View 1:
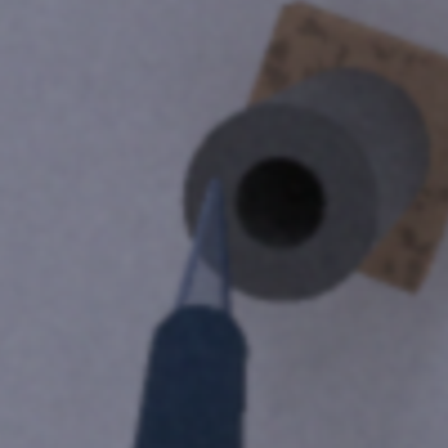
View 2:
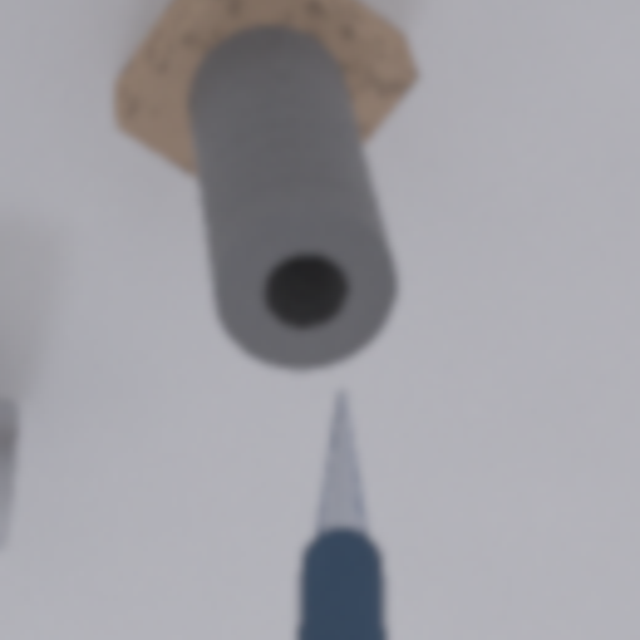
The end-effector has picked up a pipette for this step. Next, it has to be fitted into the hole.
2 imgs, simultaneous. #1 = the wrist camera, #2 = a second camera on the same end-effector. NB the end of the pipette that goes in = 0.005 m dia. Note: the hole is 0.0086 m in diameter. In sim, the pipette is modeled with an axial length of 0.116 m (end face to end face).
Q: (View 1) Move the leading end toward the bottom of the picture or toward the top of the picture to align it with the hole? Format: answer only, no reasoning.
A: down
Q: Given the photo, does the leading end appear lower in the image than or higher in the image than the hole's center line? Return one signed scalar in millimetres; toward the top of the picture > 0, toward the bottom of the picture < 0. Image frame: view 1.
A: 3
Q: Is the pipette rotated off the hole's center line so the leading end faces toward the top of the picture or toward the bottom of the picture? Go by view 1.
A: up
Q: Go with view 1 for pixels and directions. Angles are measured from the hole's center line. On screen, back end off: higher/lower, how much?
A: Lower, 10°
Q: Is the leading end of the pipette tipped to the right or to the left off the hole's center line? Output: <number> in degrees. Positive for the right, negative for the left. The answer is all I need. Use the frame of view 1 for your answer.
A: -10
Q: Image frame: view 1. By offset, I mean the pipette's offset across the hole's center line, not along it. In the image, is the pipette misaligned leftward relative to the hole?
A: Yes
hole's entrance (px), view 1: [280, 203]
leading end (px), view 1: [216, 183]
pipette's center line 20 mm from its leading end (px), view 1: [207, 263]
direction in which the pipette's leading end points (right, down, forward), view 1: [0.00, -0.20, 0.98]
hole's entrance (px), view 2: [306, 291]
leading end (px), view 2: [341, 394]
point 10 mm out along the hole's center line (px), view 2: [317, 346]
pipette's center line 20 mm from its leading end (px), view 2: [341, 478]
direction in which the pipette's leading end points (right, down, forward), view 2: [0.00, -0.51, 0.86]
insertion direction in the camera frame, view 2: [-0.12, -0.68, 0.72]
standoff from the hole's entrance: 12 mm
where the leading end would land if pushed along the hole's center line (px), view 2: [327, 327]
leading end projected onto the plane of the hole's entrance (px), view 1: [244, 165]
